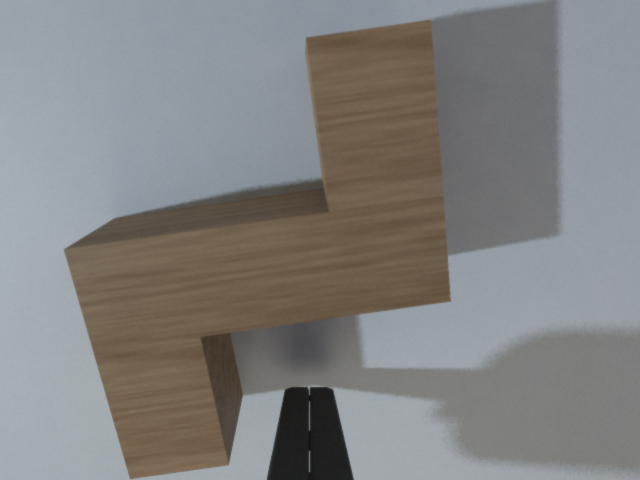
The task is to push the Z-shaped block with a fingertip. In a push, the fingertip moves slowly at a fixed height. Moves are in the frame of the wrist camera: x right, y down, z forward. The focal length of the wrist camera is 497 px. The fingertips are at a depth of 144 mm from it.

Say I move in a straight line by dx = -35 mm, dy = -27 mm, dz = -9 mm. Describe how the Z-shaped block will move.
It slides, and turns clockwise by about 25° (seen from above).

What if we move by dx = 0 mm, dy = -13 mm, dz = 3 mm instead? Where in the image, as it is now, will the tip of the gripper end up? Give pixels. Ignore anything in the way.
(309, 344)

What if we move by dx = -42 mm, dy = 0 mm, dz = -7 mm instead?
(156, 399)

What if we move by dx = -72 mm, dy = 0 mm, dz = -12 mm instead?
(37, 405)

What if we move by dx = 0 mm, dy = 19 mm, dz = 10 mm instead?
(309, 443)

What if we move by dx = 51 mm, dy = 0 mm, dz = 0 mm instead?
(485, 392)
